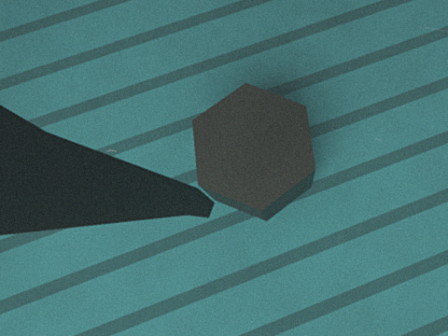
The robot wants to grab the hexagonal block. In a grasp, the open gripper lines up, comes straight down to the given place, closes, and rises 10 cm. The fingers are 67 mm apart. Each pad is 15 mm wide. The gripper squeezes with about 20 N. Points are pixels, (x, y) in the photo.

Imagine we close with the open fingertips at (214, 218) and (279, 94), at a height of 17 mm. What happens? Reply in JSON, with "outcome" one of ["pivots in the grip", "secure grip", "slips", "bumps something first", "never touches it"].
{"outcome": "secure grip"}
